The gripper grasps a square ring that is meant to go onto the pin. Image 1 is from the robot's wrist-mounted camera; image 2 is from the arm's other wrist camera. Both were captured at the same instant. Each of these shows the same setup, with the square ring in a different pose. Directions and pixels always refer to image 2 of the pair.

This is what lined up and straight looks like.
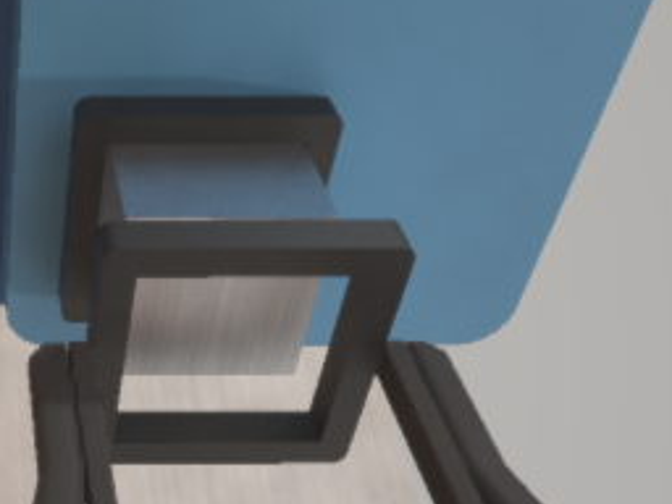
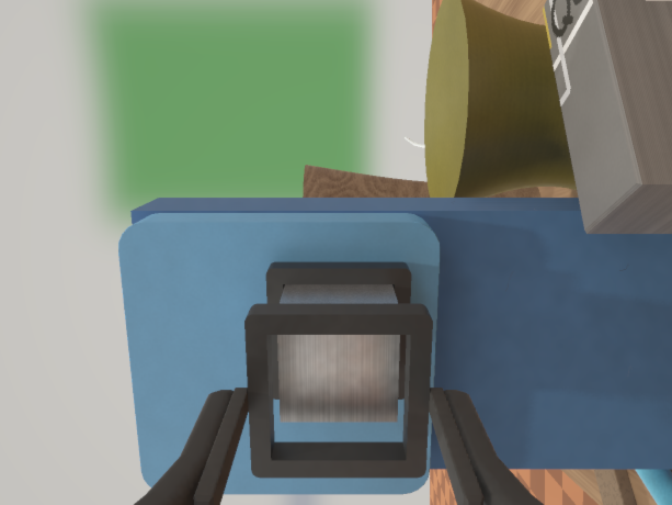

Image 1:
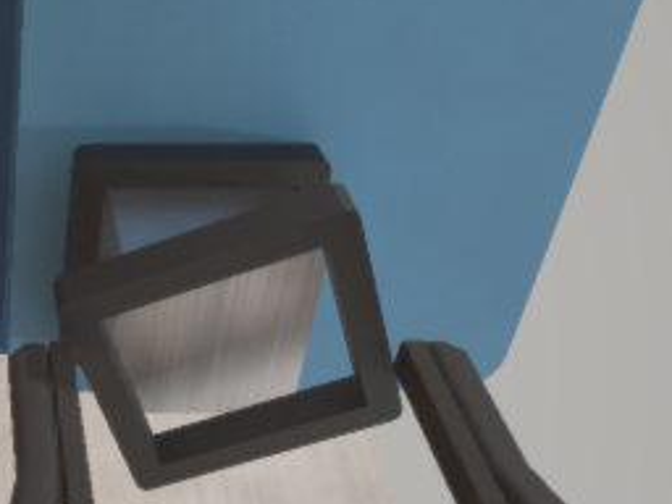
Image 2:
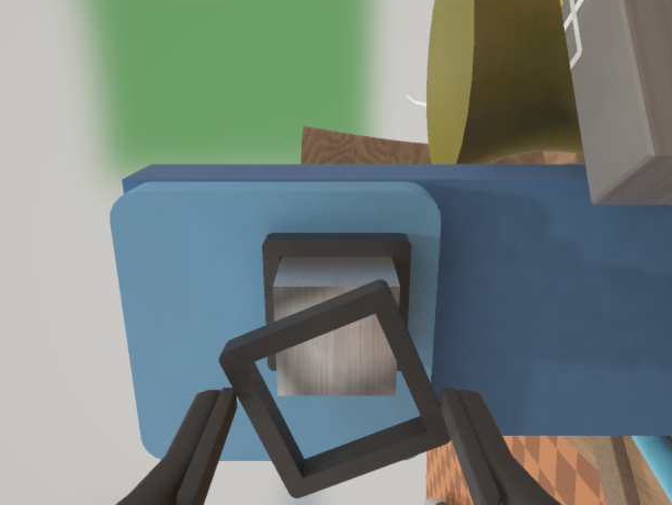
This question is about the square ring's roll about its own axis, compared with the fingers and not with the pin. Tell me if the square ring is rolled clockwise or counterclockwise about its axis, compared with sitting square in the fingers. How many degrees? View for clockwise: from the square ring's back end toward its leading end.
23 degrees counterclockwise
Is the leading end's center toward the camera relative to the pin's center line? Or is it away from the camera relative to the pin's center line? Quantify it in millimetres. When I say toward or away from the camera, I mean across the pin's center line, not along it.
5 mm away
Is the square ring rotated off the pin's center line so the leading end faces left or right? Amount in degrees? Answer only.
0 degrees
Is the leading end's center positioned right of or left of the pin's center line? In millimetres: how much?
0 mm
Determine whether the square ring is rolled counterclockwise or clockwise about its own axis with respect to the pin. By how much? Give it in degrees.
23 degrees counterclockwise
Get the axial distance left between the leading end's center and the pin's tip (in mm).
6

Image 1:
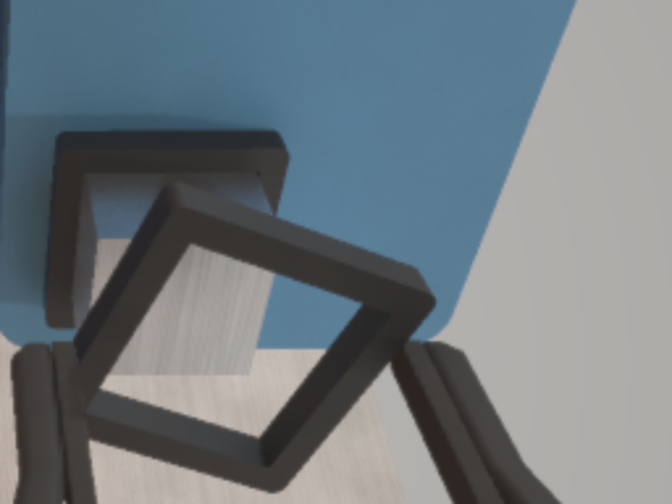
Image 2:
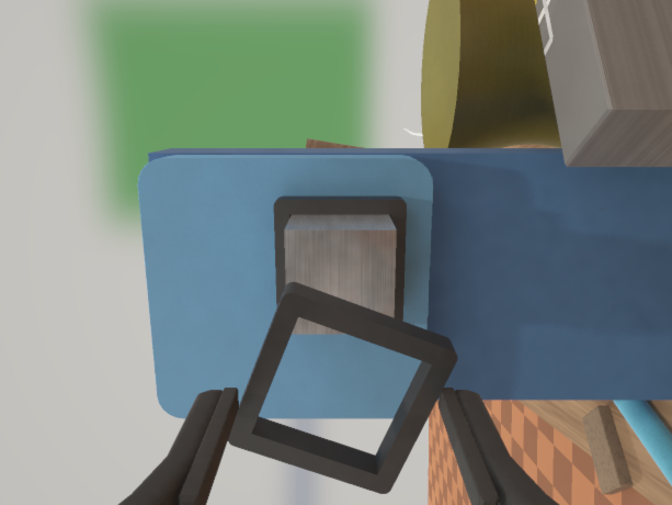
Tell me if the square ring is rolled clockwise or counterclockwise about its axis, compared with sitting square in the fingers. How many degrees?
21 degrees clockwise
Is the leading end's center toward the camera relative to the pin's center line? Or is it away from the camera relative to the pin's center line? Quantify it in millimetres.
12 mm away
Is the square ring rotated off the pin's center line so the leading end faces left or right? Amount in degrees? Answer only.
0 degrees
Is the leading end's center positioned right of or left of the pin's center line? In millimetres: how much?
0 mm
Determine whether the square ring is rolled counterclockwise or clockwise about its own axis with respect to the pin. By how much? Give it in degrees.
21 degrees clockwise
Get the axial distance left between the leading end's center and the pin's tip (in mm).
19

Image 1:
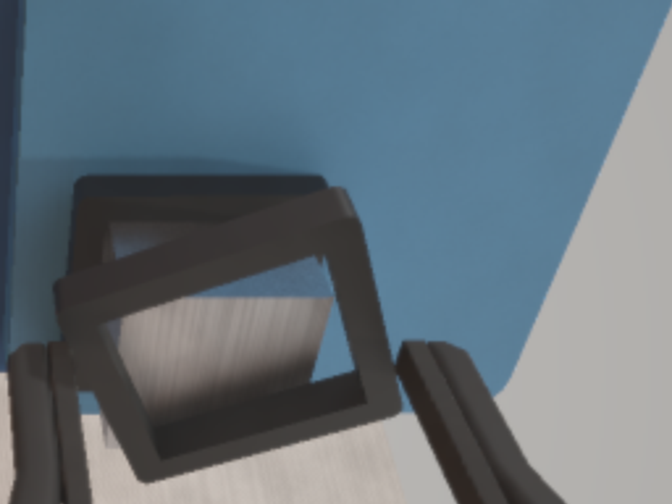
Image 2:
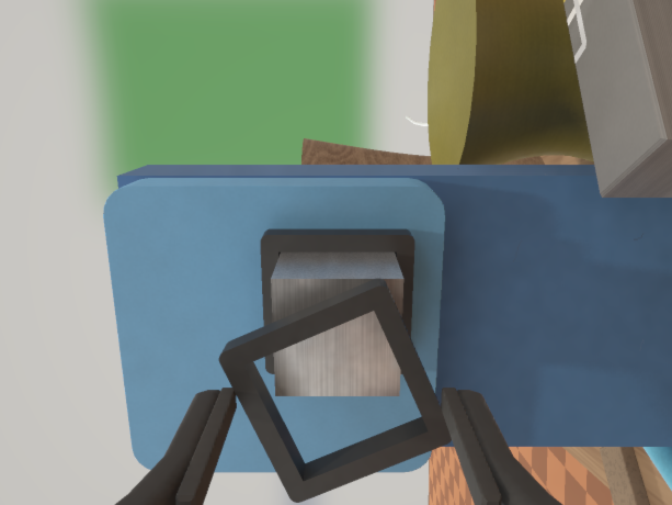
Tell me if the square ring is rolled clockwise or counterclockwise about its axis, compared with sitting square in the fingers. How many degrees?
24 degrees counterclockwise
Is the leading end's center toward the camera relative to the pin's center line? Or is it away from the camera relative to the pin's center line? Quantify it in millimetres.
8 mm away
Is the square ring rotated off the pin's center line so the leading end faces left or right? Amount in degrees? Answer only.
0 degrees
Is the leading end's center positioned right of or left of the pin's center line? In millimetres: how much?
0 mm
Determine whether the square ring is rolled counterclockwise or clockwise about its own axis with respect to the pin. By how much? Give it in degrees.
24 degrees counterclockwise
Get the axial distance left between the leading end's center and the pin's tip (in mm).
2

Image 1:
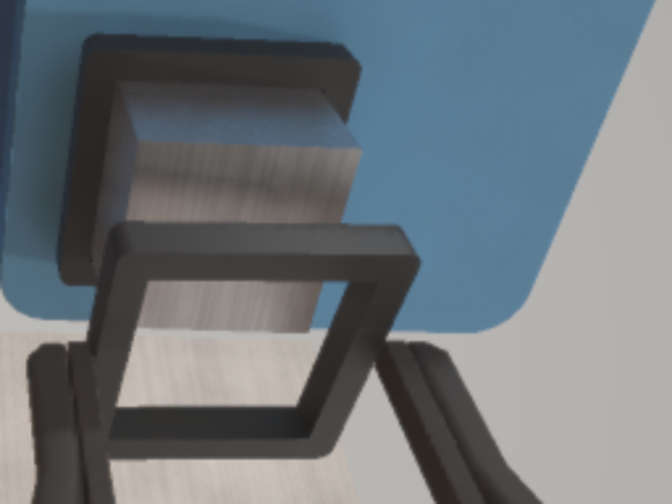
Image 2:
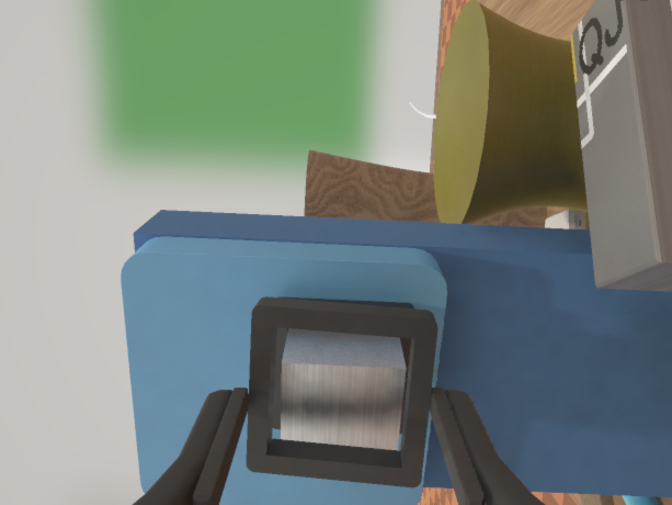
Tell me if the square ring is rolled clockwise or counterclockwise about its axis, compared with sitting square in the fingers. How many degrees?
4 degrees clockwise
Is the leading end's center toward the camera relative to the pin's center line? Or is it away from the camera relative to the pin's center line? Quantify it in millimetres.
9 mm toward
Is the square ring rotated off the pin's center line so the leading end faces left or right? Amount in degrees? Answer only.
3 degrees right
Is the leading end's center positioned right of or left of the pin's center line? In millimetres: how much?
0 mm
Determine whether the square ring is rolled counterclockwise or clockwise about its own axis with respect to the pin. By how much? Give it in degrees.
1 degree clockwise
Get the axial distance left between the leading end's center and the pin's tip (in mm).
3
